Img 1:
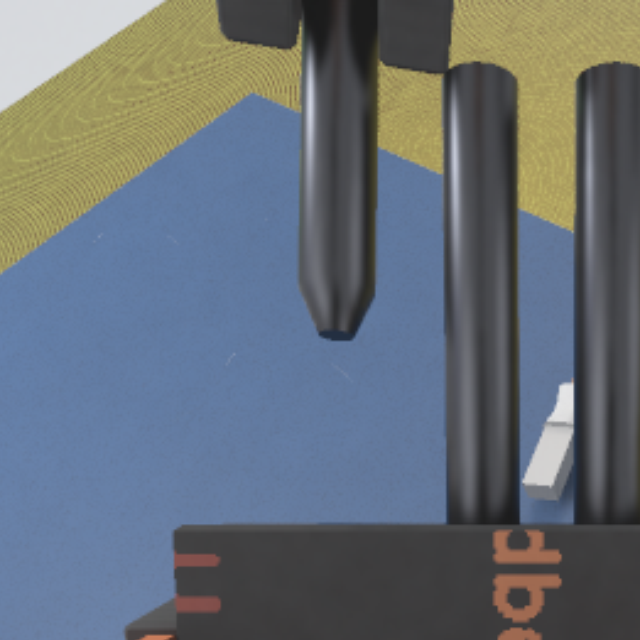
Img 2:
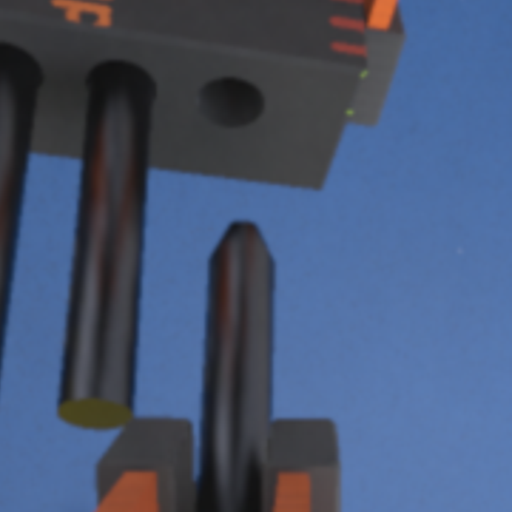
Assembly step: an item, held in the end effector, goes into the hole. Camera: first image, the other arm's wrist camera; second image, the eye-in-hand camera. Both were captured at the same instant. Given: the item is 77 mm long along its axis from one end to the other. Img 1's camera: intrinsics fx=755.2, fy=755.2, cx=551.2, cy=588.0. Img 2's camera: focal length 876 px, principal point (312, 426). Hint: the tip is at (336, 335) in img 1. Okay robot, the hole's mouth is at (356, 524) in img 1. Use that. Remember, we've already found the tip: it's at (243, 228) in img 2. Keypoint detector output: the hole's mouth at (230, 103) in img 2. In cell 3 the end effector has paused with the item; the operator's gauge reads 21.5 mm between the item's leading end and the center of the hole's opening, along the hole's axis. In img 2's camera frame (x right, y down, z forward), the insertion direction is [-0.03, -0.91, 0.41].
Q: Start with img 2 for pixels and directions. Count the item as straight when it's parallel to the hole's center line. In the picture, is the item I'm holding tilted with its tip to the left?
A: No

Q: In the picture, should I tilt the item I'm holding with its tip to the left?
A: Yes

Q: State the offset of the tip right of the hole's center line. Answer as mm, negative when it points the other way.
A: +1.8

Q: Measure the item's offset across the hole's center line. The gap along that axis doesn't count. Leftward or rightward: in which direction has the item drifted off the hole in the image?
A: Rightward

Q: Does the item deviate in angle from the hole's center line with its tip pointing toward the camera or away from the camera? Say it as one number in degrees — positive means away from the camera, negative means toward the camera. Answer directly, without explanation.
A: -5

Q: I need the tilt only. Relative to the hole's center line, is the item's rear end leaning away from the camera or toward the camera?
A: Away

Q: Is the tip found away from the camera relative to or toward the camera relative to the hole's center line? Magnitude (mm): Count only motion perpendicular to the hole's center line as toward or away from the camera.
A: Toward, 0.4 mm

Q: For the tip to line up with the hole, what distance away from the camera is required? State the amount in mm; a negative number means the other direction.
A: +0.4

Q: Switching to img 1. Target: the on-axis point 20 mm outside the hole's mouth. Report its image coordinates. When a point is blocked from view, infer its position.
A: (353, 350)

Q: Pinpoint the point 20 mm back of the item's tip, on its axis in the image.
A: (339, 160)

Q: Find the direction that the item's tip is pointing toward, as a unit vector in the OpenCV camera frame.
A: [-0.02, 1.00, 0.00]

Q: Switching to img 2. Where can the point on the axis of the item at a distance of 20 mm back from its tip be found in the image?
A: (237, 370)

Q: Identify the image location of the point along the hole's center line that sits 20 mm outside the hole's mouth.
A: (229, 220)

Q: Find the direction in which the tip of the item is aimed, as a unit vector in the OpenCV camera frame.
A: [0.01, -0.94, 0.34]

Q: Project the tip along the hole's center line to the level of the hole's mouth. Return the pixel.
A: (243, 101)

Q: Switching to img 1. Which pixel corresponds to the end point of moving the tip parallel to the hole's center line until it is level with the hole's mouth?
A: (340, 524)
